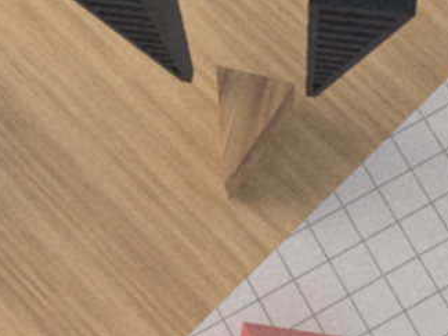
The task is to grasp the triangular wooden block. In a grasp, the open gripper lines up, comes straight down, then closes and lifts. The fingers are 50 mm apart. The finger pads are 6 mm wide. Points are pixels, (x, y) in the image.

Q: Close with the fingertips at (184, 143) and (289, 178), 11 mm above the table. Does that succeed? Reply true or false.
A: true
